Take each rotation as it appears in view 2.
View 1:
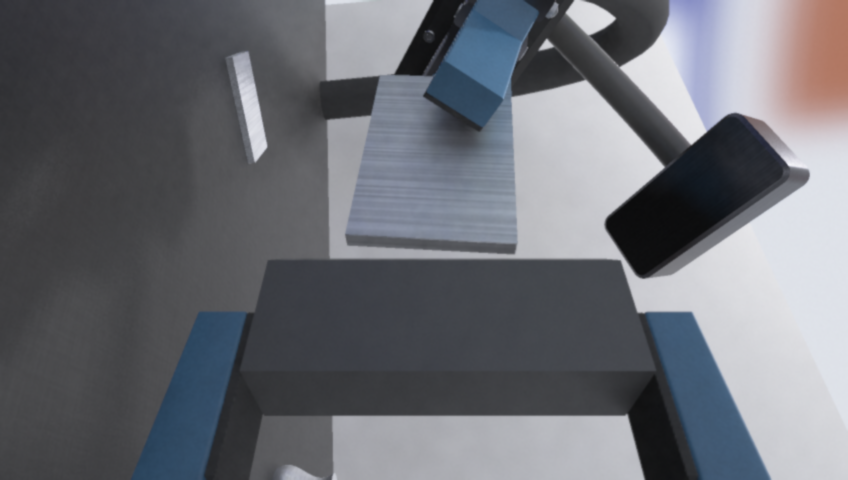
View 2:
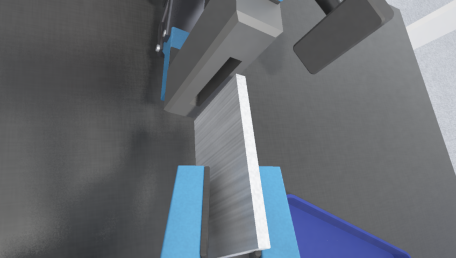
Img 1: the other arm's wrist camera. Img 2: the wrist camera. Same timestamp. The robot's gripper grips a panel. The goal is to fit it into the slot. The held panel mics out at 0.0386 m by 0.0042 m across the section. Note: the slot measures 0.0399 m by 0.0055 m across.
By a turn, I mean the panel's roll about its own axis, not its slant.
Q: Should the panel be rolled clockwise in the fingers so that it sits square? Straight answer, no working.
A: no
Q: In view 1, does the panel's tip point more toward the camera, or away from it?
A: toward
